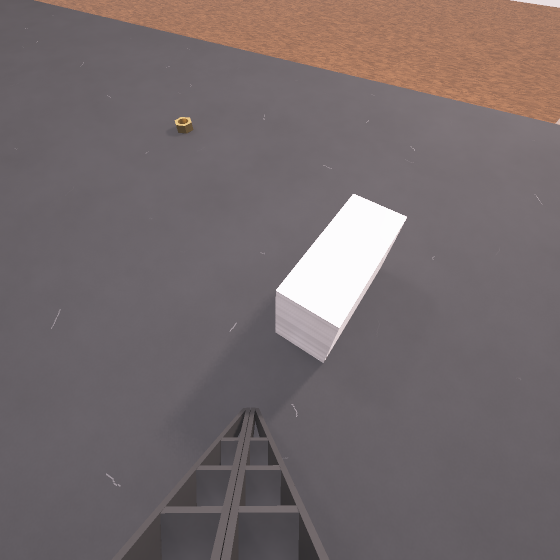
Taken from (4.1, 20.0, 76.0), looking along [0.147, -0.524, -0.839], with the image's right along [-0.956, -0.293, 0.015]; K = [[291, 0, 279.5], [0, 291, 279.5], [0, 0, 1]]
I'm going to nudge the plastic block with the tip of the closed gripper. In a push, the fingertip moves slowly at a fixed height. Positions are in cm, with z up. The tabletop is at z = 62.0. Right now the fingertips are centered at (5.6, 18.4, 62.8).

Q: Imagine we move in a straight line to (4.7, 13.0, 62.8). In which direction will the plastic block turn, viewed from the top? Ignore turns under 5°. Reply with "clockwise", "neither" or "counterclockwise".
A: clockwise
